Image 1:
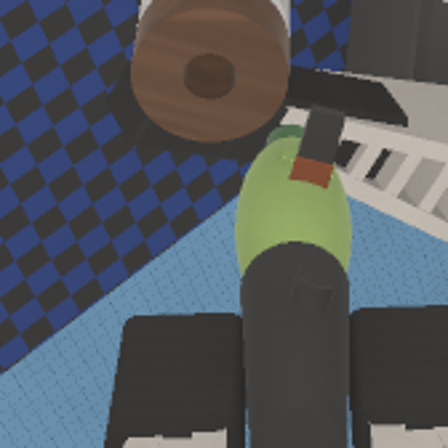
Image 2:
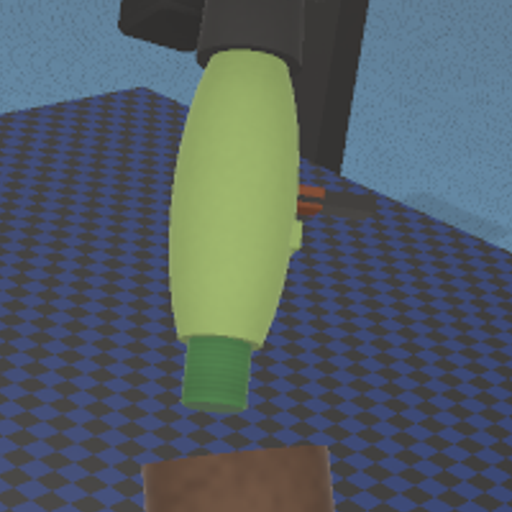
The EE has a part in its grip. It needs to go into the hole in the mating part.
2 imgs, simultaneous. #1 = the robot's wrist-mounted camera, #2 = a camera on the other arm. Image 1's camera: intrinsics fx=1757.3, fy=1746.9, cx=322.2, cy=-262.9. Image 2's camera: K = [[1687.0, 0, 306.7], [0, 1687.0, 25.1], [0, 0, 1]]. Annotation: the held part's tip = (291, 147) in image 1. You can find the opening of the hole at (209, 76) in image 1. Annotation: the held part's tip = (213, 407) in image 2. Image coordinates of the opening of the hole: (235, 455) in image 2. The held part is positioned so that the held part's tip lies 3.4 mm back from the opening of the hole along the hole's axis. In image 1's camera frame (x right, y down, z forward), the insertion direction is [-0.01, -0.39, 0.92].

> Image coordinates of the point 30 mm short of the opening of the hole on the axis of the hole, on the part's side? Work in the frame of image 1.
(192, 284)
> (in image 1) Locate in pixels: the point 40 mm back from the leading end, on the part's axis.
(297, 370)
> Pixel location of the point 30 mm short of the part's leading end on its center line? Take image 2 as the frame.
(250, 44)
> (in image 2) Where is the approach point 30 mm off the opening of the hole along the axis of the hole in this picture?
(203, 100)
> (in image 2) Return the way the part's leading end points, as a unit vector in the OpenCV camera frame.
[-0.08, 0.93, -0.37]
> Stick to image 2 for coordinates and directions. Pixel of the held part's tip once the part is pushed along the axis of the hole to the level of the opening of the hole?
(217, 452)
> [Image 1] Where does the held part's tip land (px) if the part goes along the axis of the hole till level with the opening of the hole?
(291, 126)
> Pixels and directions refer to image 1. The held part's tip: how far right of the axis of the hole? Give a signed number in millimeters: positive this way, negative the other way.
8.1
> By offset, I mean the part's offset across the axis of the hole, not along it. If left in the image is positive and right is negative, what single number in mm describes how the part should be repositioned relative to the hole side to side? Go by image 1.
+8.1 mm
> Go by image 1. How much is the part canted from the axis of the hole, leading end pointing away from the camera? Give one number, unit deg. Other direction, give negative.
12
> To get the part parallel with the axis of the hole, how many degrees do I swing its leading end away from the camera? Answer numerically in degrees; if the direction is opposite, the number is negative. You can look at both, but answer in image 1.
-12
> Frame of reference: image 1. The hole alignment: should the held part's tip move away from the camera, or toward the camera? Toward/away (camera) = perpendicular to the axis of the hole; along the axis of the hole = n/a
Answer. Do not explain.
toward
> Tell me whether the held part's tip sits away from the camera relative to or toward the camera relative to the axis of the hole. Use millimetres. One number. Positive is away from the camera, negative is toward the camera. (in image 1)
5.5
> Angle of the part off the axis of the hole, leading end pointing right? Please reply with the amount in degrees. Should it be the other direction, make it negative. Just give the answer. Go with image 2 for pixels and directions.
-11
